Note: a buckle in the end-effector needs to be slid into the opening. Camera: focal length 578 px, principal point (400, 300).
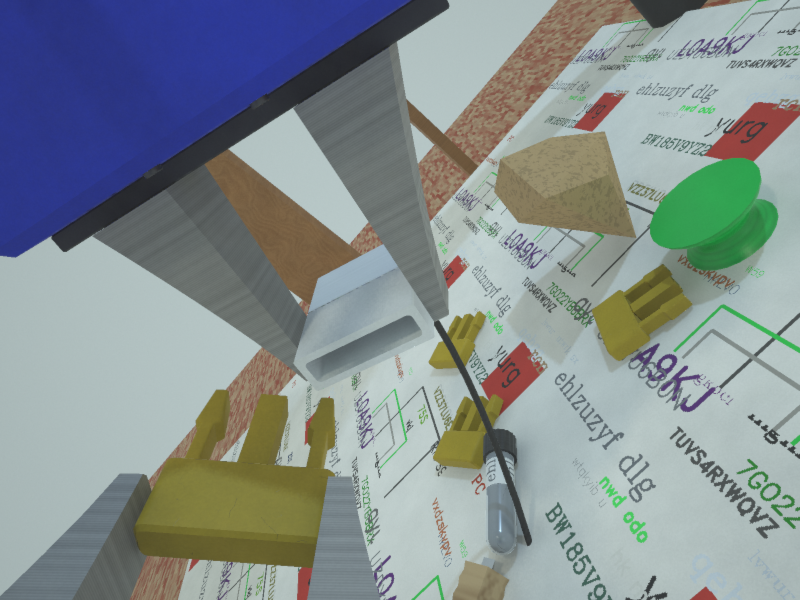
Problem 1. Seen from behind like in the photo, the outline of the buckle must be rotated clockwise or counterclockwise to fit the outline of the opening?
counterclockwise
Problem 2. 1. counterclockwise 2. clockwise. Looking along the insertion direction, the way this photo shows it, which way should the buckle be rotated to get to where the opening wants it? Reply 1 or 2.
1
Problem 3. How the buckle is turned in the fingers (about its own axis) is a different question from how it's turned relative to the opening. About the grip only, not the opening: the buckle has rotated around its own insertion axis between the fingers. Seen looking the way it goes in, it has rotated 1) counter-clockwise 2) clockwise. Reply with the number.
2
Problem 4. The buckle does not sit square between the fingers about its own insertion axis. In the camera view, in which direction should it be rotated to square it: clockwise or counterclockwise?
Counterclockwise
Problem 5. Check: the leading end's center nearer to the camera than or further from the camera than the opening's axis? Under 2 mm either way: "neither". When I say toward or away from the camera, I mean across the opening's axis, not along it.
Further
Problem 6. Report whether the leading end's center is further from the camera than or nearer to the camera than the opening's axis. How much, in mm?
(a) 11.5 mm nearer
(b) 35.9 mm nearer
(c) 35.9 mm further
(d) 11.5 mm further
d
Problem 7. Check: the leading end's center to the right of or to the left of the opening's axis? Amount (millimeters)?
21.1 mm left
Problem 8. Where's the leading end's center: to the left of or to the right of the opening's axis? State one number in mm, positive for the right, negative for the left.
-21.1
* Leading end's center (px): (275, 403)
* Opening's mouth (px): (362, 349)
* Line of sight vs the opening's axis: 37 deg
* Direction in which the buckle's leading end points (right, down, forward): [0.03, -0.53, 0.85]
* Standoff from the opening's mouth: 17.2 mm
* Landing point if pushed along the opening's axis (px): (286, 365)
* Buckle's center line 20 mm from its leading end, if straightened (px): (258, 457)
